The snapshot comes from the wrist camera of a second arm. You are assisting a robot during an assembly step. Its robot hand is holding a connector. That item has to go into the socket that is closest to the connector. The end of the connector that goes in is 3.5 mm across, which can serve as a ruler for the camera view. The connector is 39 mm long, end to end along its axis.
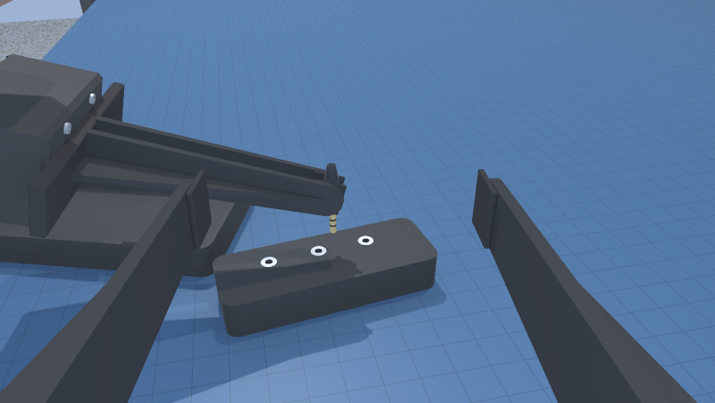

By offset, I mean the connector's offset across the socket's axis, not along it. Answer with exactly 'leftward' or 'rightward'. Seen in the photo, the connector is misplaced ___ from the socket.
rightward
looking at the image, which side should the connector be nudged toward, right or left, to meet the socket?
left
